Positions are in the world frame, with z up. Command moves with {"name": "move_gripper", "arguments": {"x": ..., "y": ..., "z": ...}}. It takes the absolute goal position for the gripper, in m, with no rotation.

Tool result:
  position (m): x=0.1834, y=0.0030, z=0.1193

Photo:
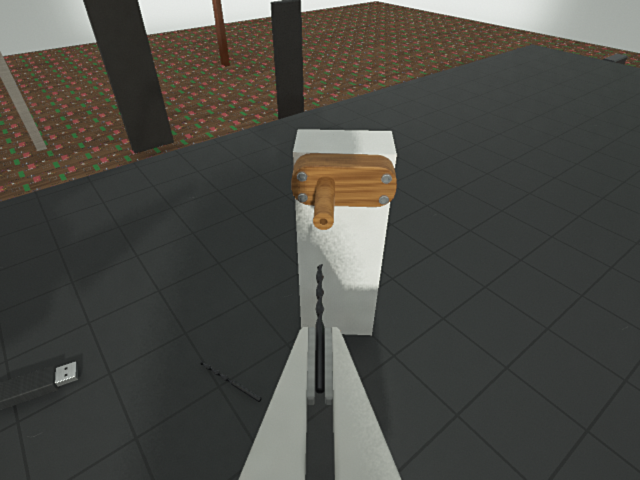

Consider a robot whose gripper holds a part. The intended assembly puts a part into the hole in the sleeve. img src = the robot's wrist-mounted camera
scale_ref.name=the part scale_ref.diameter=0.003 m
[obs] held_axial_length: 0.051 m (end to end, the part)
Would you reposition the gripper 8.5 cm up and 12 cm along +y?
{"name": "move_gripper", "arguments": {"x": 0.1834, "y": 0.1230, "z": 0.2043}}
